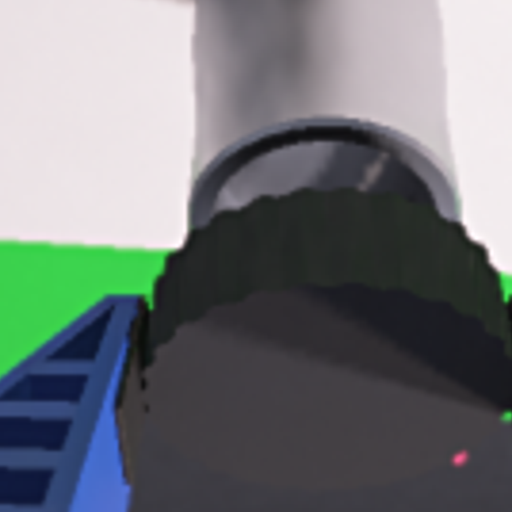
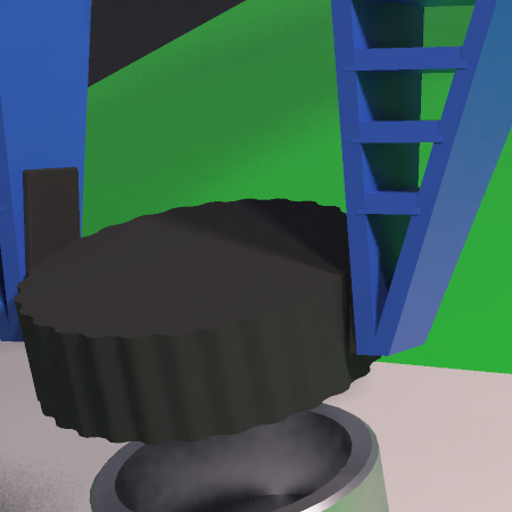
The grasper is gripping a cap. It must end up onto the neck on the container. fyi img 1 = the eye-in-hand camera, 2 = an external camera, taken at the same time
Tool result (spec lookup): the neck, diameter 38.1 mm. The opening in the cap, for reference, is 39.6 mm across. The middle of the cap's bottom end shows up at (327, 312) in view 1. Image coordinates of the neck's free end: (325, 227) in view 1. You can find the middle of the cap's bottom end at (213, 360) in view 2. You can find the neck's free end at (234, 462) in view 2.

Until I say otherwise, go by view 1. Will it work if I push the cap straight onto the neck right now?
Yes. It's lined up and straight, so guide it straight on.
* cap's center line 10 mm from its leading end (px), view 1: (329, 378)
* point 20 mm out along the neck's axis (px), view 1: (328, 345)
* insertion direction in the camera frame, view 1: [0.00, -0.78, 0.63]
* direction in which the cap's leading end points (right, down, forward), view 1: [0.00, -0.78, 0.63]
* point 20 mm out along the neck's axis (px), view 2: (207, 323)
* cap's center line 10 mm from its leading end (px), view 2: (200, 289)
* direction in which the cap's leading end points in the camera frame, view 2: [0.12, 0.93, 0.36]
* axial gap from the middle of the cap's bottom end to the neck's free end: 14.9 mm
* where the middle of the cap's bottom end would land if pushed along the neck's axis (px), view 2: (233, 462)
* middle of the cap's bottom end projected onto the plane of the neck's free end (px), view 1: (324, 227)
